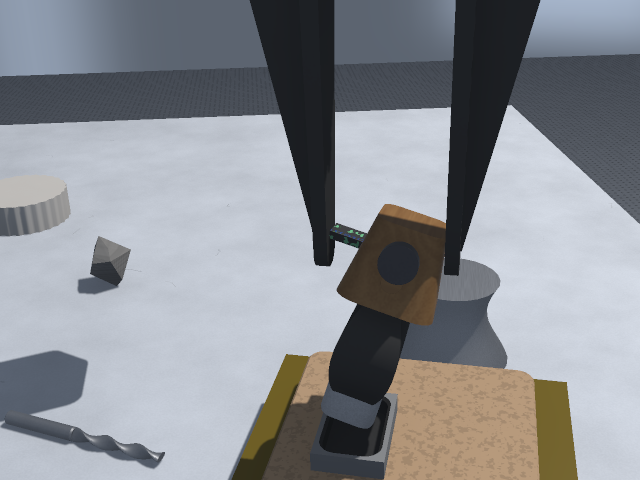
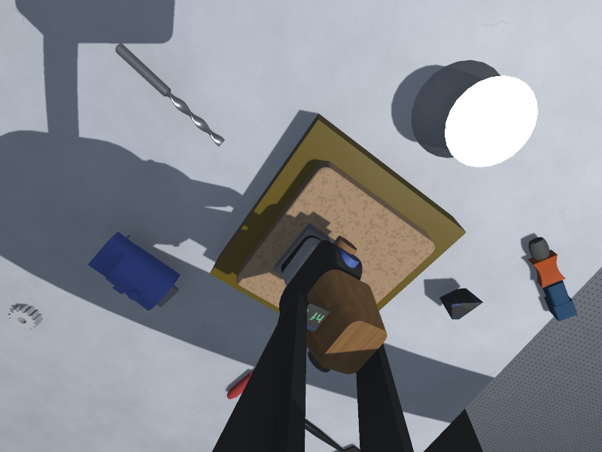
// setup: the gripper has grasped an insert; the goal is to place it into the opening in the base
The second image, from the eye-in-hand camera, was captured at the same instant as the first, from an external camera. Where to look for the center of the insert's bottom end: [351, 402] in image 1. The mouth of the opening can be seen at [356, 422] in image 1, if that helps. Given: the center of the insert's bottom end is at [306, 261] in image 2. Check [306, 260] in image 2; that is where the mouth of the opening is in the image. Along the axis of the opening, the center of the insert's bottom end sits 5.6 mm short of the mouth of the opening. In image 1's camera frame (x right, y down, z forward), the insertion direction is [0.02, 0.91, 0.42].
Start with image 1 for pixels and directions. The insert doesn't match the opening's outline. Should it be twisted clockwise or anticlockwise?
anticlockwise

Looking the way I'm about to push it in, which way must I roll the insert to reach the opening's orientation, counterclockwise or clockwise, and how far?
Counterclockwise, 2°.

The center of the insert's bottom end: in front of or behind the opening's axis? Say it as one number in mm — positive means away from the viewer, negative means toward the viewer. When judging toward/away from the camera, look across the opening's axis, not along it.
2.8

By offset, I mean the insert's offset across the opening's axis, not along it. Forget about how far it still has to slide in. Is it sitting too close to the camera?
No

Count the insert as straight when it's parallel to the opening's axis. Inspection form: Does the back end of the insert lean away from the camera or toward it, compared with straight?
The back end leans 9° away from the camera.

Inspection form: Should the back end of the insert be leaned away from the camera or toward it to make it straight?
The back end should be leaned 9° toward the camera.

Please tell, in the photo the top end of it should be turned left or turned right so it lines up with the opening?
left

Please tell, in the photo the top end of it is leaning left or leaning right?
right

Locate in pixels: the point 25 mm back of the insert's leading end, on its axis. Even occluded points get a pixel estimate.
[374, 336]

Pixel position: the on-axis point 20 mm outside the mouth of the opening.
[356, 371]

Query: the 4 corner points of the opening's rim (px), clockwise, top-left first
[337, 391], [389, 397], [377, 456], [319, 449]

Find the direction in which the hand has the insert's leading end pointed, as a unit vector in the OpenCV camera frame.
[-0.29, 0.92, 0.28]

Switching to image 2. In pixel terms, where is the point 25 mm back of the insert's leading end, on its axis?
[320, 287]

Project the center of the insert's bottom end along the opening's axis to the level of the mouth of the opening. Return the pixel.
[306, 256]

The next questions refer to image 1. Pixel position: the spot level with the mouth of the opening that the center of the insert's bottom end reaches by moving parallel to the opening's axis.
[351, 416]

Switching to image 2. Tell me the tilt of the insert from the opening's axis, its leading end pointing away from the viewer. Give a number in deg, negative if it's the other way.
1

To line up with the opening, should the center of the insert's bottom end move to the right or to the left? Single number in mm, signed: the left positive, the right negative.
-0.3
